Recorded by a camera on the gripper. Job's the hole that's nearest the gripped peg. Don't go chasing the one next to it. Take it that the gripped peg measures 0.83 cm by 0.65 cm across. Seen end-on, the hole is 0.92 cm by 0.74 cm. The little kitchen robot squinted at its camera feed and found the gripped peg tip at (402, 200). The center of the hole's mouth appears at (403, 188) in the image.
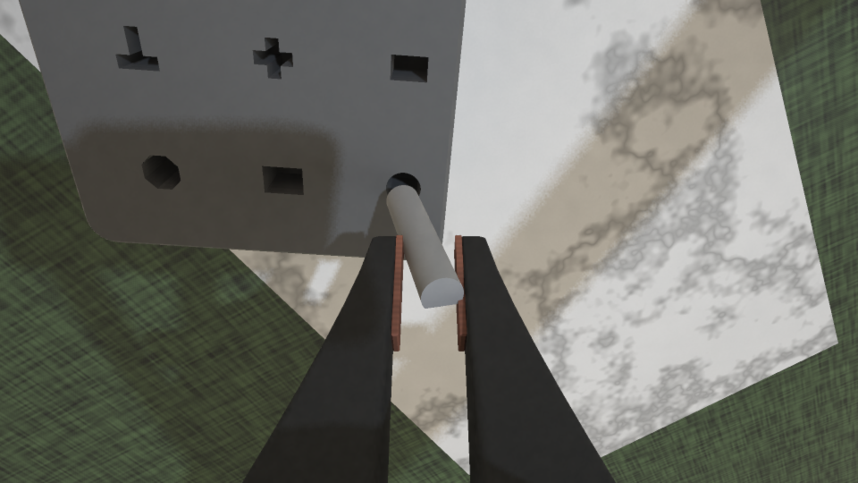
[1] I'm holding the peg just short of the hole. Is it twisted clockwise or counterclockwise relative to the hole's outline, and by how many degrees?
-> Counterclockwise, 4 degrees.

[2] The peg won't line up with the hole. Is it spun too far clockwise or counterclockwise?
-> It's spun 4° too far counterclockwise.

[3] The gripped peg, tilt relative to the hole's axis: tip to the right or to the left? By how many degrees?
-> 13° left

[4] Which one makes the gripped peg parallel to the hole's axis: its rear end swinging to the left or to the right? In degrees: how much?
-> 13° left

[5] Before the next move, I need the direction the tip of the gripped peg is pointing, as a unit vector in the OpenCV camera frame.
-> [-0.22, -0.50, 0.83]

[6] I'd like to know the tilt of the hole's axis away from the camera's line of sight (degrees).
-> 25

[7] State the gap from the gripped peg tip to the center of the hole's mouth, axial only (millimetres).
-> 6

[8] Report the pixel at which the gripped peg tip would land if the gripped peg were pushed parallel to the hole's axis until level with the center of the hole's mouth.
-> (403, 189)
